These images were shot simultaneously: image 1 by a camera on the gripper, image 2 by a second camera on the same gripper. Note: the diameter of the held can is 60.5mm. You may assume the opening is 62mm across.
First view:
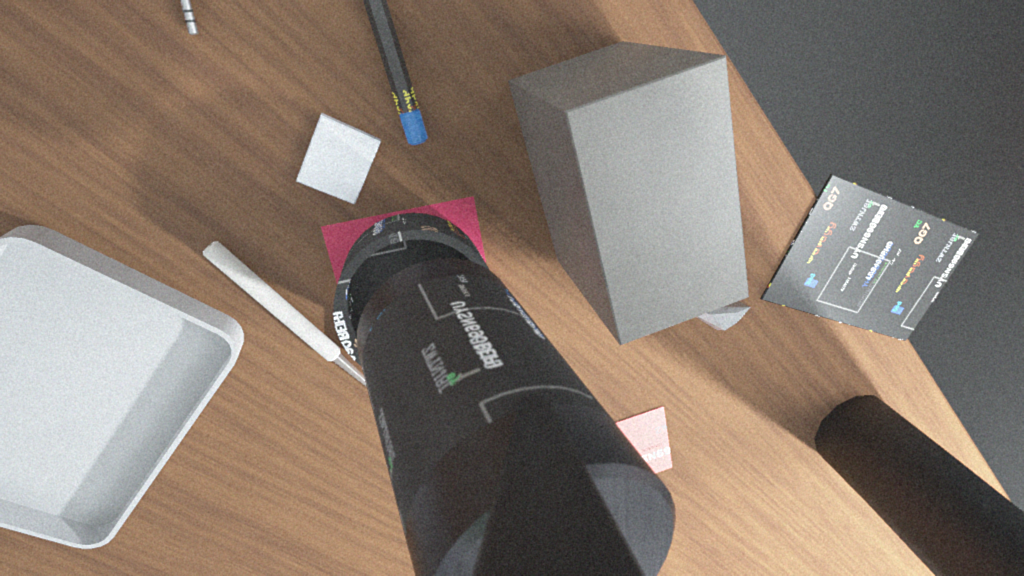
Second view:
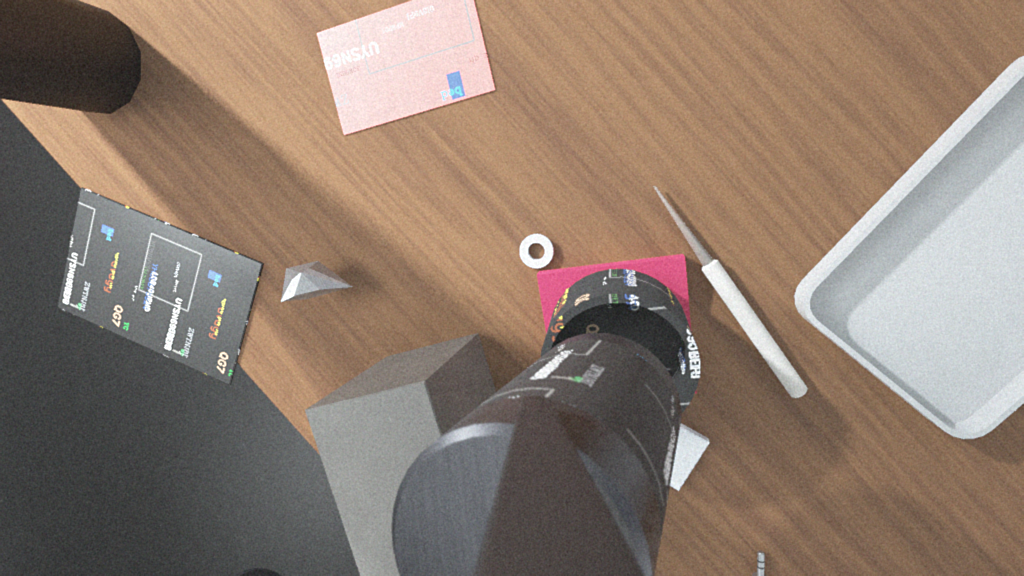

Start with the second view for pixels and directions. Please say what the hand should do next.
Swing the held can's back end 10° right and 10° to the far side, pivoting on its leading end. Move the held can 6 mm right and 2 mm to the near side. Then push it straight in.
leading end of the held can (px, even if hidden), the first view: (438, 329)
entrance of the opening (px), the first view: (418, 310)
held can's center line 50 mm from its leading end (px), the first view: (479, 410)
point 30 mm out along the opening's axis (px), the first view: (421, 336)
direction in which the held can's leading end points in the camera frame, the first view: [-0.36, -0.44, 0.82]
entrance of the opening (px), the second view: (618, 369)
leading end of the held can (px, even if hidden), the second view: (602, 406)
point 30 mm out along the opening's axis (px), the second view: (618, 401)
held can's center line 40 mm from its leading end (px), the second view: (580, 443)
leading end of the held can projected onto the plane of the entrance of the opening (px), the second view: (603, 373)
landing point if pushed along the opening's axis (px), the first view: (433, 303)
